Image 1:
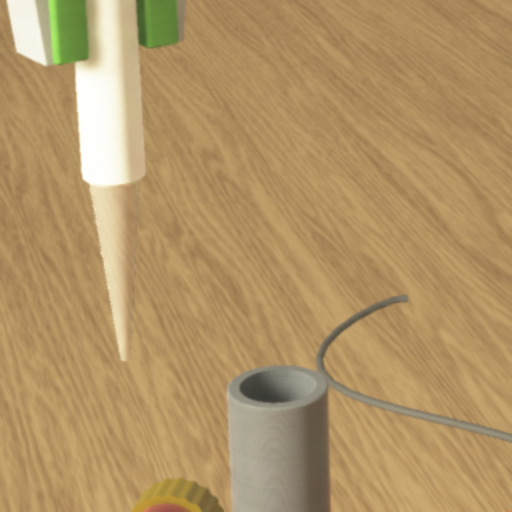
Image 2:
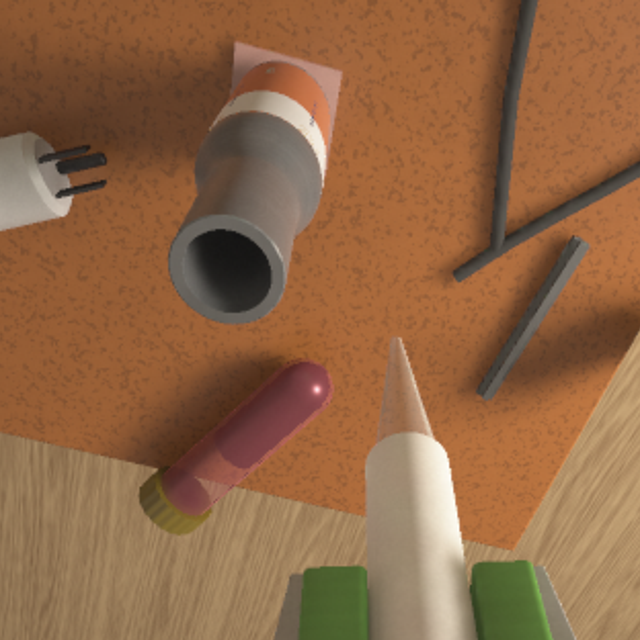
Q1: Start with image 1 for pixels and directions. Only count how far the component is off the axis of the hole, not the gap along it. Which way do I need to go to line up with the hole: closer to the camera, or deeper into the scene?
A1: Deeper into the scene.
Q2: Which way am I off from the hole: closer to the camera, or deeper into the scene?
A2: Closer to the camera.
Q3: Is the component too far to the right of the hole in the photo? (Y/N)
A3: N
